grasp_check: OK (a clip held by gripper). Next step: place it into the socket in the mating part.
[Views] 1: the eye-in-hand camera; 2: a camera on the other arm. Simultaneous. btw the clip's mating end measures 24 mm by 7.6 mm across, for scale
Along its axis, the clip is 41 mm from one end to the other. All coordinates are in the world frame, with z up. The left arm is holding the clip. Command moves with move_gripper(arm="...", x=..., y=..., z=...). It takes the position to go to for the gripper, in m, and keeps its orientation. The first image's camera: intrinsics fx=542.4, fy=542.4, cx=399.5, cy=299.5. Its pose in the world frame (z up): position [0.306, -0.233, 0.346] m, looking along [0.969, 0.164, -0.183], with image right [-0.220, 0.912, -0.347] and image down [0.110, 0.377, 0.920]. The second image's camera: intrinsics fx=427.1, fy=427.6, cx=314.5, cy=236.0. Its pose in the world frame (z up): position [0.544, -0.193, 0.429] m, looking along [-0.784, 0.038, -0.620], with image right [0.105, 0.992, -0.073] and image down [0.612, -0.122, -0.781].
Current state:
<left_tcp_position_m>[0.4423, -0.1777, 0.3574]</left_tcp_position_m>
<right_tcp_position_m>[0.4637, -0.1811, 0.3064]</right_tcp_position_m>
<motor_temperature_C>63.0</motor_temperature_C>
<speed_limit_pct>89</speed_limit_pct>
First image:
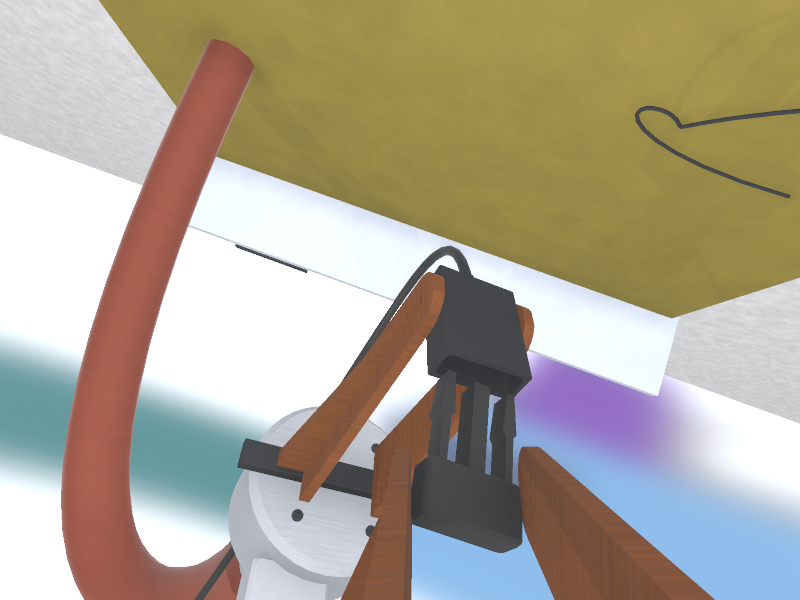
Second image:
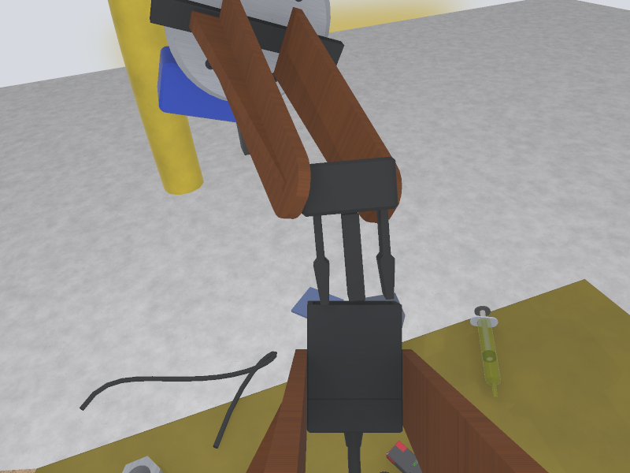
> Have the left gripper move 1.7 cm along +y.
move_gripper(arm="left", x=0.4423, y=-0.1607, z=0.3574)
